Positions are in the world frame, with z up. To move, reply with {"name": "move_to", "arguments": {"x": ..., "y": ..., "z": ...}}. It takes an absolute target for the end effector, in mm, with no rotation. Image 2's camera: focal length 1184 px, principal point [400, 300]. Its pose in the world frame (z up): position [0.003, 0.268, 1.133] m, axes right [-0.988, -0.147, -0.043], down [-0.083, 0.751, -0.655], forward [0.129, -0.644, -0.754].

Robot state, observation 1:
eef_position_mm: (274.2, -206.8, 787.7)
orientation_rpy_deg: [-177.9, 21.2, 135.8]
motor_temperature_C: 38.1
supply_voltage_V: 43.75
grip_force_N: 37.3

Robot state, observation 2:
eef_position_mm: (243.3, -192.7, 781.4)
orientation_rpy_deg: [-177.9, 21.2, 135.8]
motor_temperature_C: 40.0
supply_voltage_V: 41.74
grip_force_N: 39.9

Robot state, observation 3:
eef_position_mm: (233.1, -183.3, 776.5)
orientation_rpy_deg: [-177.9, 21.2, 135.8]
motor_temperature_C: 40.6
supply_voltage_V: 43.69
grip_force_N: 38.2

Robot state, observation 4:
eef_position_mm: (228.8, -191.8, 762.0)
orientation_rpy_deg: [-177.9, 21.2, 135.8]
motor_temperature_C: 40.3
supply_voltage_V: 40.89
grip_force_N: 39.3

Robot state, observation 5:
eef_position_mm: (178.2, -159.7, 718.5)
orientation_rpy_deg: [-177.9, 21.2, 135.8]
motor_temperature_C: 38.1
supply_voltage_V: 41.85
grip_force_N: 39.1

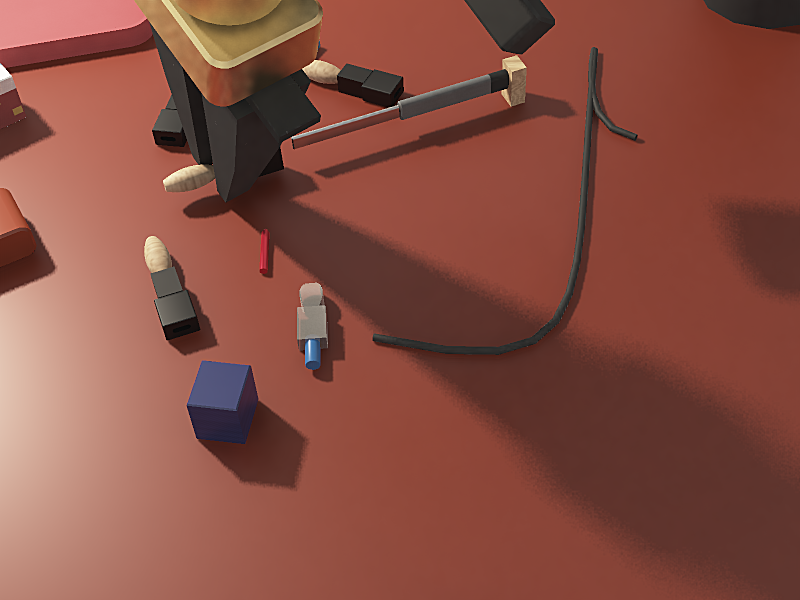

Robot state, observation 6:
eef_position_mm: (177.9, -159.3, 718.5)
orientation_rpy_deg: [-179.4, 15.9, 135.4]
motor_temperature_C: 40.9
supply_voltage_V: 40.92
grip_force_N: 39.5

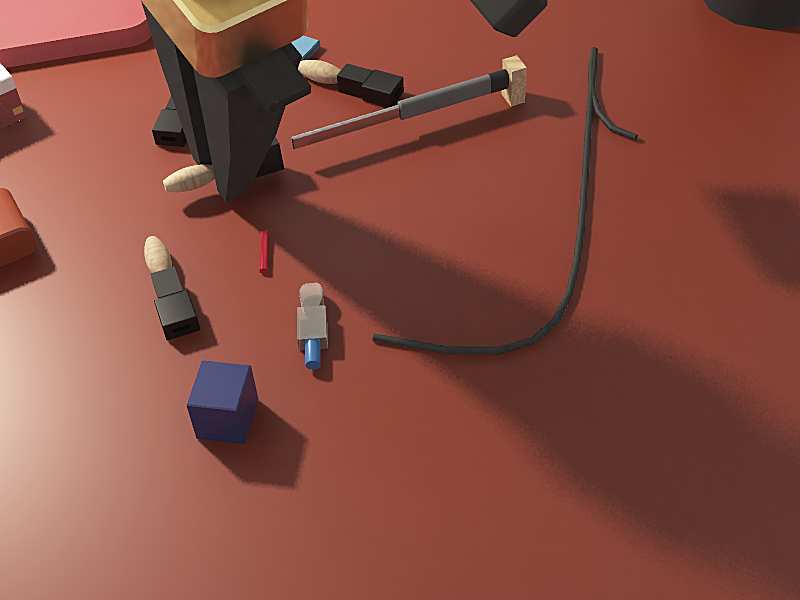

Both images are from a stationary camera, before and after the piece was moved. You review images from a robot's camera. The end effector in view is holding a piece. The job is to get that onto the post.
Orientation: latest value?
[-179.4, 15.9, 135.4]
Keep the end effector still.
{"name": "move_to", "arguments": {"x": 177.9, "y": -159.3, "z": 718.5}}
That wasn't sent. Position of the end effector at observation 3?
(233.1, -183.3, 776.5)
